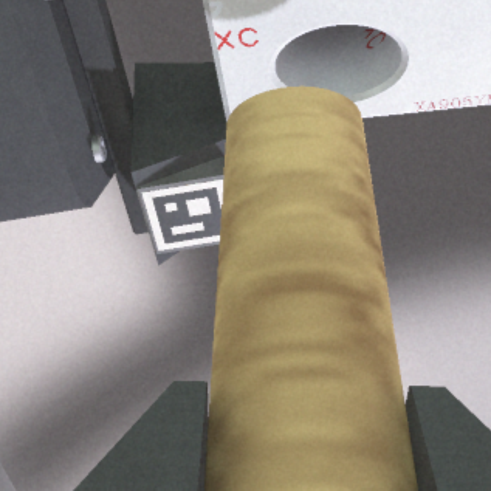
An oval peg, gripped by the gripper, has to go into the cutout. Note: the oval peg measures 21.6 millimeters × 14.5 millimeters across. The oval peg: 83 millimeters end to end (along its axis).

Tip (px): (294, 124)
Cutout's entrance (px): (338, 65)
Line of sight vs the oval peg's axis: 36°
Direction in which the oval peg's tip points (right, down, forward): [0.04, -0.59, 0.81]
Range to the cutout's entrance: 15.2 cm
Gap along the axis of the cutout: 1.53 cm
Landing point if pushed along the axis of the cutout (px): (291, 70)
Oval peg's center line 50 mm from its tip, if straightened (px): (306, 392)
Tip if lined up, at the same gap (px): (345, 119)
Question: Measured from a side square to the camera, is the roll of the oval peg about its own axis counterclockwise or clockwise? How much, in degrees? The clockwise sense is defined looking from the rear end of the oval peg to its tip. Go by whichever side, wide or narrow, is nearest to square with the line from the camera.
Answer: Counterclockwise, 2°
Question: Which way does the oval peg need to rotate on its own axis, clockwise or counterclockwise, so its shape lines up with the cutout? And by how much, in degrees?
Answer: Counterclockwise, 2°
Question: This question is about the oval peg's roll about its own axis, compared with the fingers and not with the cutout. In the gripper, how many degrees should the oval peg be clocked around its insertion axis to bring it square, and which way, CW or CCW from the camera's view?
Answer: 6° CW
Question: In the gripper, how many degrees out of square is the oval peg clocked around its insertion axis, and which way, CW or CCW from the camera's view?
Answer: 6° CCW
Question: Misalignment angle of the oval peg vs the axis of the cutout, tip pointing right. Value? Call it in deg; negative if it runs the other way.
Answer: 0
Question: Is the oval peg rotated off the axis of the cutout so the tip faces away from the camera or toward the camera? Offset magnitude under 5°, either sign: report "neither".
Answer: neither
